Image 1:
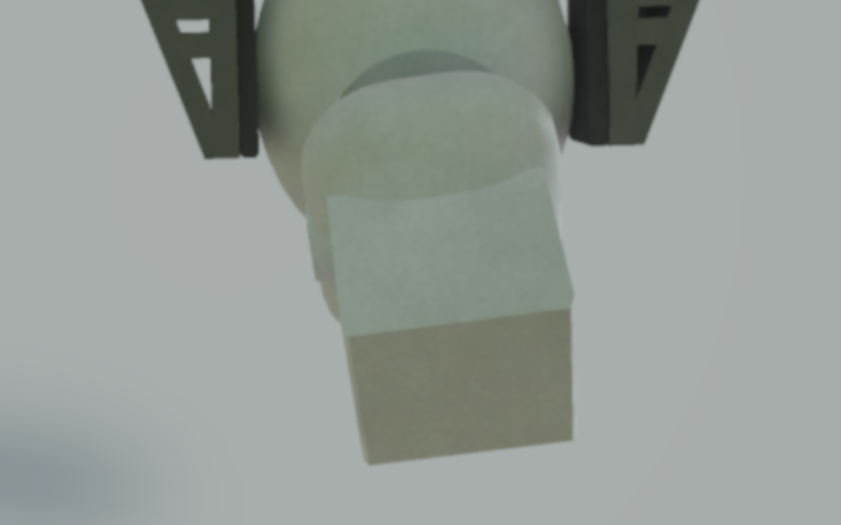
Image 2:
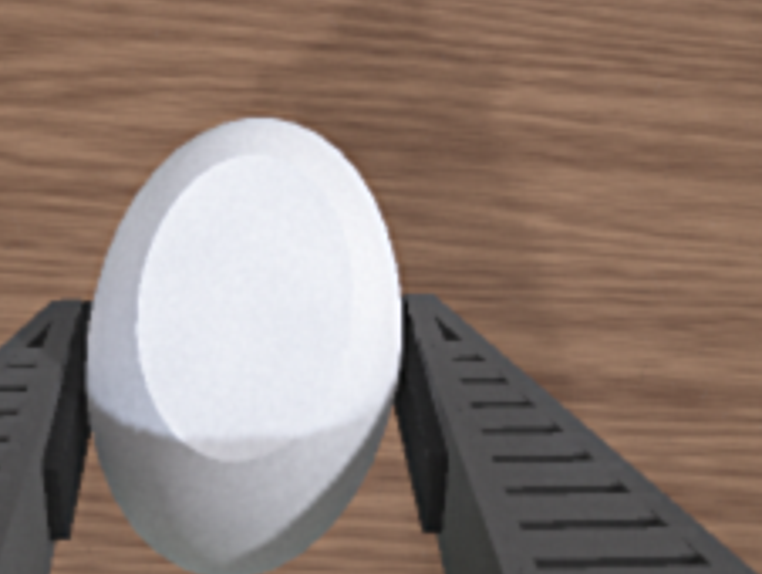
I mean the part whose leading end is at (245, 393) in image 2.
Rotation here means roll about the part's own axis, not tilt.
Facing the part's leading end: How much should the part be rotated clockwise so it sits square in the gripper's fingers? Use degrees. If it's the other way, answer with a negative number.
8
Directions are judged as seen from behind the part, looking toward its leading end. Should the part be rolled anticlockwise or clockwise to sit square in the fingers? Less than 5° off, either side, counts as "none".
anticlockwise
